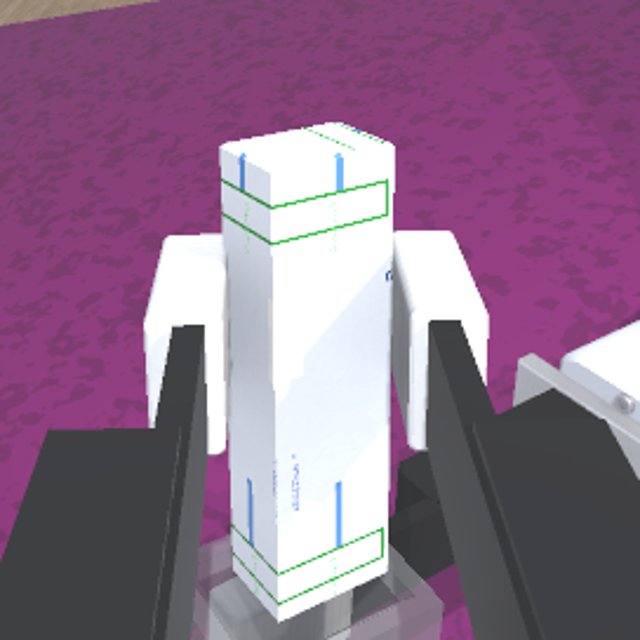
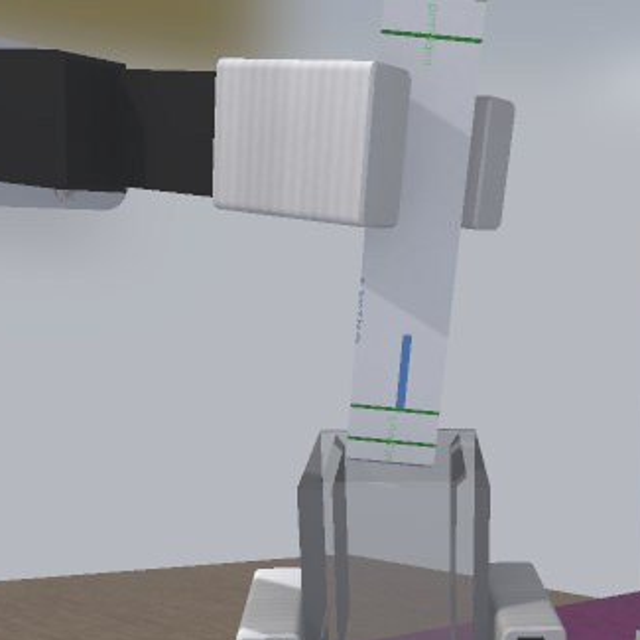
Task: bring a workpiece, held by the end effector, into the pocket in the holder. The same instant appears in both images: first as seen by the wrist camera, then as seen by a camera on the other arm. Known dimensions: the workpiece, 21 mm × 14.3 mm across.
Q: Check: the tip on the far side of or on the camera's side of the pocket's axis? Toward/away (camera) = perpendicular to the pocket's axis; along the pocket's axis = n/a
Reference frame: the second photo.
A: Camera's side

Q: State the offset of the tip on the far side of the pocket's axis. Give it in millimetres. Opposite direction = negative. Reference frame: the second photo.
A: -2

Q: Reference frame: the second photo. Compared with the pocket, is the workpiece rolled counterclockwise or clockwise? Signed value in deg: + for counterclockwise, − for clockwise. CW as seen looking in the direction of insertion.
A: +1

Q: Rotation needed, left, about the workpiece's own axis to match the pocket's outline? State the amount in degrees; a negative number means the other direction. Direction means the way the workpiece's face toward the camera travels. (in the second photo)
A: +1

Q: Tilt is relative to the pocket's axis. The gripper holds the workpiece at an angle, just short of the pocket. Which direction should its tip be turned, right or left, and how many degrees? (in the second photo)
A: Right, 6 degrees

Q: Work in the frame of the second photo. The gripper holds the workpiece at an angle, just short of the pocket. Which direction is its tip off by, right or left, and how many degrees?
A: Left, 6 degrees

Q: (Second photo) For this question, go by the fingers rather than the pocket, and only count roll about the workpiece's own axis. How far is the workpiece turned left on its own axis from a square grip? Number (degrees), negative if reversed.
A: -31

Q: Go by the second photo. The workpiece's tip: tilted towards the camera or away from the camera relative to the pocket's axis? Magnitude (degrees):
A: Away, 1°

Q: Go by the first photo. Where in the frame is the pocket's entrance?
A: (298, 582)

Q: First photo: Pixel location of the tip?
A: (310, 573)

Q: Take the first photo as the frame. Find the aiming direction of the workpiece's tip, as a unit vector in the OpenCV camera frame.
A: [0.01, 0.96, 0.27]

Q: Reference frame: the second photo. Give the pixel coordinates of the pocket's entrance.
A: (395, 455)

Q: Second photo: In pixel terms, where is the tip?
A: (390, 446)

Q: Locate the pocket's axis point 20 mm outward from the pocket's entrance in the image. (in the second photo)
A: (394, 341)

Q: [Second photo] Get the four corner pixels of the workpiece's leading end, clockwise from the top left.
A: (355, 428), (426, 435), (429, 467), (349, 459)

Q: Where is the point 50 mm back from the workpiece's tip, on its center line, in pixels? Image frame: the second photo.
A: (420, 139)

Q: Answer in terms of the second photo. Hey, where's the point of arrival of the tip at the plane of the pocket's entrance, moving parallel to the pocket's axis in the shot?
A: (390, 457)

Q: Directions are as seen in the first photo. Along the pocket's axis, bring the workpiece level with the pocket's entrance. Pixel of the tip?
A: (309, 582)

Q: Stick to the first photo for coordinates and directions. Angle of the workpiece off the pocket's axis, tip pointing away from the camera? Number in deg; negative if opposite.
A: -5

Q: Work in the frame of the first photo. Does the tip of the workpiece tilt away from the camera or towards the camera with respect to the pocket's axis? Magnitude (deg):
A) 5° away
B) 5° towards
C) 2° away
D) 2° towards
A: B
